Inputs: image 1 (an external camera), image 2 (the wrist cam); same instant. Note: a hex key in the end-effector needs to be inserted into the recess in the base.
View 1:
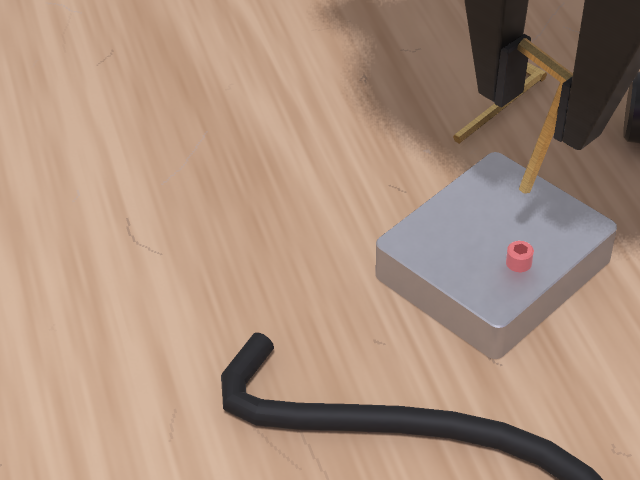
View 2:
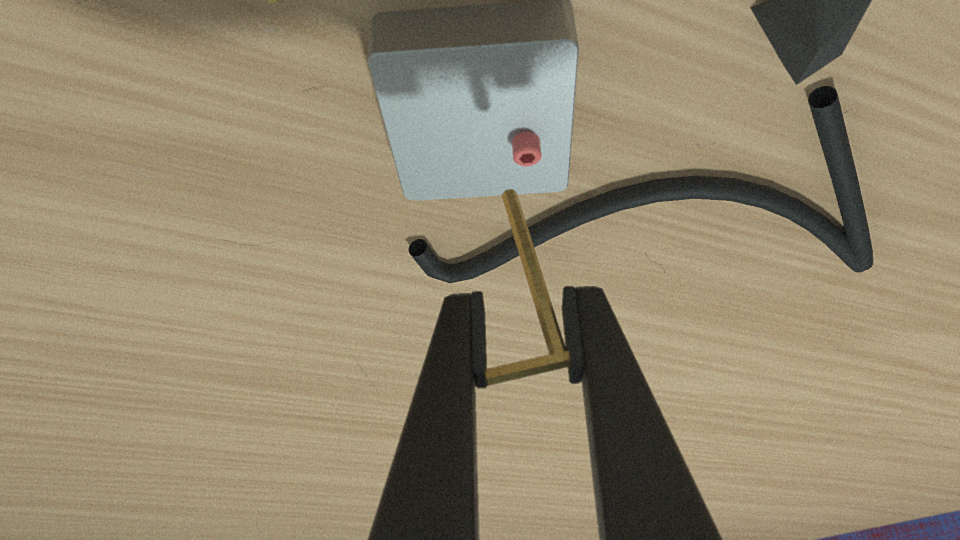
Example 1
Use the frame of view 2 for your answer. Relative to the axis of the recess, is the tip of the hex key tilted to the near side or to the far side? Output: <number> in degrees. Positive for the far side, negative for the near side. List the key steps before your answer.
If it were straight, the hex key would be seen about 53° from end-on
It's seen about 53° from end-on
Its back end leans 53 - 53 = 0°
=> 0
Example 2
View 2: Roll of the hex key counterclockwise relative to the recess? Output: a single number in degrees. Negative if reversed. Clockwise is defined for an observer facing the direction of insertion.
0
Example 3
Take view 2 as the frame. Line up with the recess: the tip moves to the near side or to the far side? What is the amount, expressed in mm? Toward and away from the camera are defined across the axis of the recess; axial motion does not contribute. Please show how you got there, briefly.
View 2: tip at x=508, y=192, recess at x=527, y=158
View 1: tip at x=524, y=189, recess at x=520, y=249
Let g be the gap along the axis, d the offset away from view 2's camera, and s the offset to the right in view 2
s ≈ -4.2 mm
In view 2 it looks 6.3 mm out along the axis: 0.77 g + 0.64 d + 0.01 s = 6.3
In view 1 it looks 13.5 mm out along the axis: 0.69 g - 0.61 d - 0.38 s = 13.5
Solving: g = 12.6 mm, d = -5.3 mm
=> far side, 5.3 mm
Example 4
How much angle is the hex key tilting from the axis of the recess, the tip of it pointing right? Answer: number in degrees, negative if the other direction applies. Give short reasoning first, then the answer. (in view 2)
Tip at x=508, y=192
30 mm back along its center line: x=550, y=327
If it were straight, that would be at x=517, y=333
The difference has a component of 33.1 px right
At about 5.84 px/mm, that's 33.1 / 5.84 = 5.7 mm
Its back end leans asin(5.7 / 30) = 11° that way, so its tip points left
=> -11
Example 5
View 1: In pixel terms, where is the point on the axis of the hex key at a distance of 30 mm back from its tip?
x=560, y=99
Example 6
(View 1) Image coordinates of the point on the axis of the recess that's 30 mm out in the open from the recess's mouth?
x=533, y=152
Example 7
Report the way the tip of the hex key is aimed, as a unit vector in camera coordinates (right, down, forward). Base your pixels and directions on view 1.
[-0.12, 0.59, 0.80]
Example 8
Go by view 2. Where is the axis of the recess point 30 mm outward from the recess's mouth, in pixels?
x=537, y=282
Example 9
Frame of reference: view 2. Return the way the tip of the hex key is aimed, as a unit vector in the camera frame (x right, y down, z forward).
[-0.21, -0.83, 0.52]
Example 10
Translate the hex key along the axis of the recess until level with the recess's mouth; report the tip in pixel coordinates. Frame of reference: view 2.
x=505, y=143
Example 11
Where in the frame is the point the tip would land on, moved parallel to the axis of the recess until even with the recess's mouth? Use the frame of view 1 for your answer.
x=519, y=227
